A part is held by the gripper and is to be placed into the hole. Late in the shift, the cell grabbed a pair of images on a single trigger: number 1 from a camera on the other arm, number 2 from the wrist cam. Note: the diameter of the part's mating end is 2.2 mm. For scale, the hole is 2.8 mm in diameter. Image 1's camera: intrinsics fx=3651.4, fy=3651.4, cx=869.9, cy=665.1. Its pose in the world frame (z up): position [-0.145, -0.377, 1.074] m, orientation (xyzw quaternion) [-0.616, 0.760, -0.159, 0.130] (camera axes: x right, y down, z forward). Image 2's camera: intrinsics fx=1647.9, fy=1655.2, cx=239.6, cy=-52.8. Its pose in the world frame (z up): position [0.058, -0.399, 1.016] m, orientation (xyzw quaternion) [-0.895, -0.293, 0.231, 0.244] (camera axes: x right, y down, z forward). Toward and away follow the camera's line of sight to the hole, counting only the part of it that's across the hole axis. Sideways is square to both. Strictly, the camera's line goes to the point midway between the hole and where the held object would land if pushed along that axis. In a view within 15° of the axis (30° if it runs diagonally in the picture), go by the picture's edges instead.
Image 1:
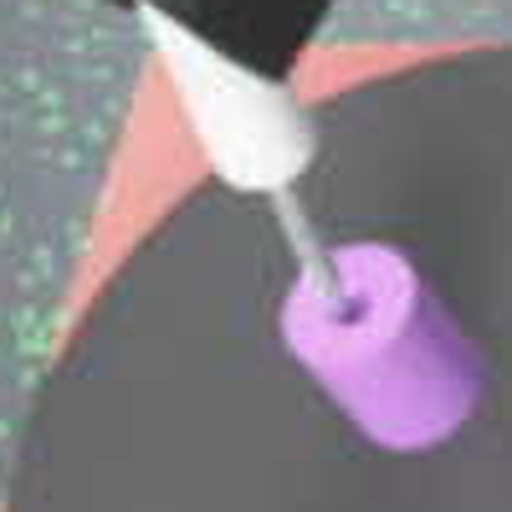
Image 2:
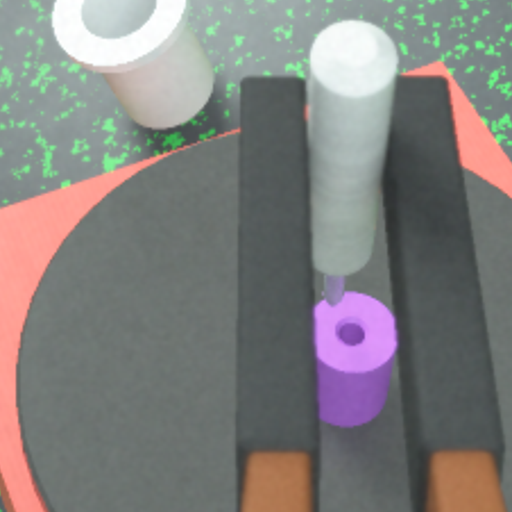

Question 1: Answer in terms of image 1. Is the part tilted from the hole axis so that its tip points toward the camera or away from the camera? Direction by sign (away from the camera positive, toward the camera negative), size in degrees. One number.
-1

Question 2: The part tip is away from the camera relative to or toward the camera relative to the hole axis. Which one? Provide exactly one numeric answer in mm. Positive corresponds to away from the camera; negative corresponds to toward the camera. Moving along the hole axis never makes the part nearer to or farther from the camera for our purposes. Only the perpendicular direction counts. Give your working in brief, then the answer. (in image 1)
Image 1: tip at (342, 313), hole at (348, 305)
Image 2: tip at (332, 306), hole at (352, 331)
Let g be the gap along the axis, d the offset away from image 1's camera, and s the offset to the right in image 1
s ≈ -0.7 mm
In image 1 it looks -0.1 mm out along the axis: 0.67 g + 0.74 d = -0.1
In image 2 it looks -2.5 mm across the axis (right is positive): 0.99 d - 0.13 s = -2.5
Solving: g = 2.7 mm, d = -2.6 mm
Answer: -2.6
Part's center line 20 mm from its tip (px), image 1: (250, 112)
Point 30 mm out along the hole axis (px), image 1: (137, 55)
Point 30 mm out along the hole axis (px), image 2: (377, 161)
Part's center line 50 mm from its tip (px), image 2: (352, 77)
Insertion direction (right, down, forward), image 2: [-0.03, 0.70, 0.71]
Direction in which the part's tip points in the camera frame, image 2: [0.01, 0.55, 0.83]
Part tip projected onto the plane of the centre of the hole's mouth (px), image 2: (330, 319)
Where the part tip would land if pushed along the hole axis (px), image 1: (359, 333)
